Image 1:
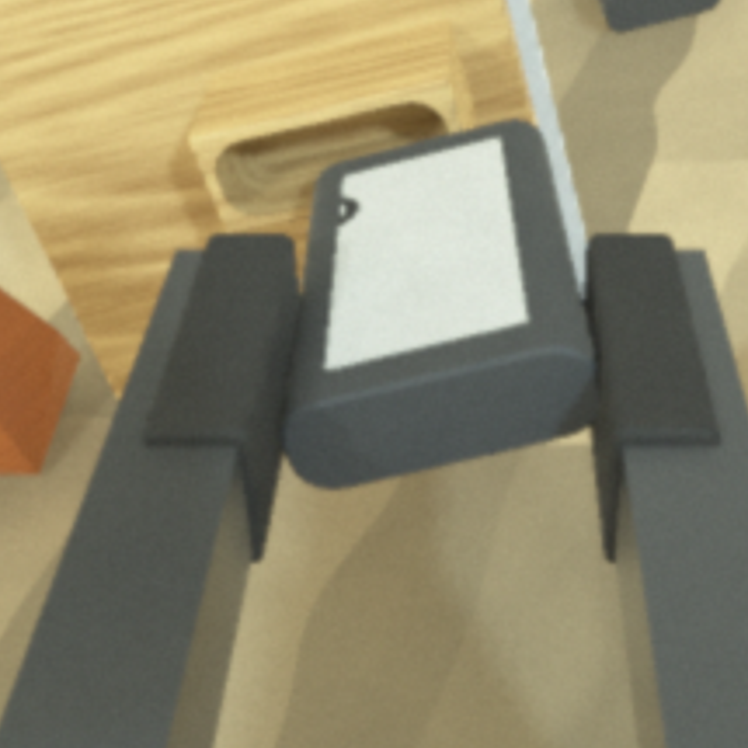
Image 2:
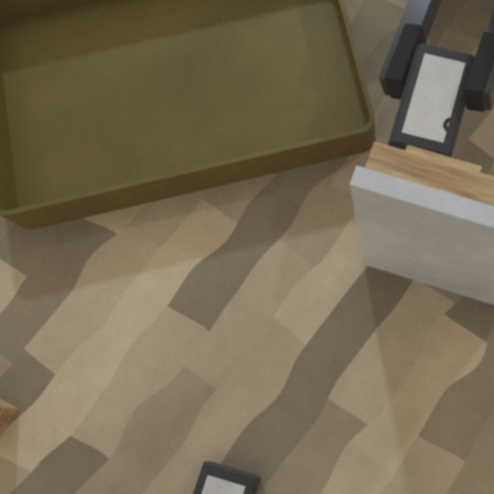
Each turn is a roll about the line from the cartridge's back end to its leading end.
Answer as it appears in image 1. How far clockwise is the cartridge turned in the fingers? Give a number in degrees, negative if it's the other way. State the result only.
-14
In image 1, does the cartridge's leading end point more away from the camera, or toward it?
Away
